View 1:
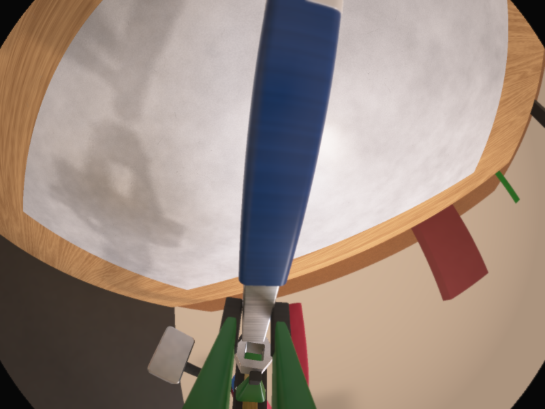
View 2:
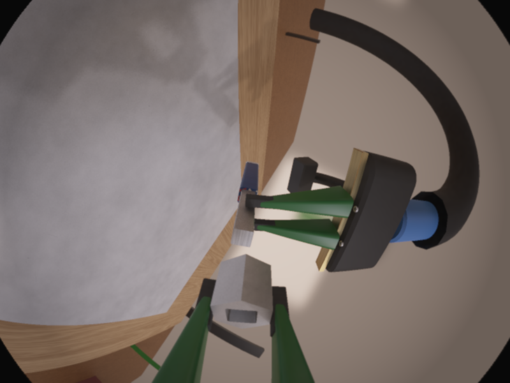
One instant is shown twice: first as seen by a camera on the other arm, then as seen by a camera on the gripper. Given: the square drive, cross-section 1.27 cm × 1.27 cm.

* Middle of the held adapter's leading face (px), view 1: [254, 351]
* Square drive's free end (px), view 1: [252, 332]
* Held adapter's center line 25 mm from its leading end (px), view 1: [252, 360]
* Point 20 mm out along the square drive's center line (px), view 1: [251, 343]
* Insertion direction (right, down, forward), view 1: [0.13, -0.87, -0.47]
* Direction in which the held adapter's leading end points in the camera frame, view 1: [0.13, -0.87, -0.48]
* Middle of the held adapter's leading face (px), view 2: [245, 272]
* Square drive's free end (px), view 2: [242, 238]
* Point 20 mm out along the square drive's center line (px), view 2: [238, 262]
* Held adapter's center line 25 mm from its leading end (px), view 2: [241, 314]
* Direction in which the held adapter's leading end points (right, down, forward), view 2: [0.04, -0.42, 0.91]
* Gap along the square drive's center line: 24.6 mm
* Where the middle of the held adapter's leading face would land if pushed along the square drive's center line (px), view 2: [248, 242]
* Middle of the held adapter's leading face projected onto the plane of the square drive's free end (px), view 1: [257, 338]

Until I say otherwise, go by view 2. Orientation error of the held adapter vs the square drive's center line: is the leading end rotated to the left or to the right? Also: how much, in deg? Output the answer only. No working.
Right, 1 deg

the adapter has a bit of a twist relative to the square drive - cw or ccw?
ccw

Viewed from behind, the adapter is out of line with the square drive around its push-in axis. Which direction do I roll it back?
Clockwise

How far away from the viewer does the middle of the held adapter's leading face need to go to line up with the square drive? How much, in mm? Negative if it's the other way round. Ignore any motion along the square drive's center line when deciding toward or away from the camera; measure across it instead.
-2.7

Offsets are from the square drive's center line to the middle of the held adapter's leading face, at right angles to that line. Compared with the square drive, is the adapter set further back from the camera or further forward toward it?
Further back

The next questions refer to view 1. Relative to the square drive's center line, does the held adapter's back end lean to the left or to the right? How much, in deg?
0 deg
